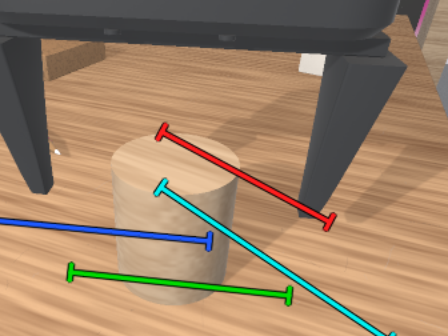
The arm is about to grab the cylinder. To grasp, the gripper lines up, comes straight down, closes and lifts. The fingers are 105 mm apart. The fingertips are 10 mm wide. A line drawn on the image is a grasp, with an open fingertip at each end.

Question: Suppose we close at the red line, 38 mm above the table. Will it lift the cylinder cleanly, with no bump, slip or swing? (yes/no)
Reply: no
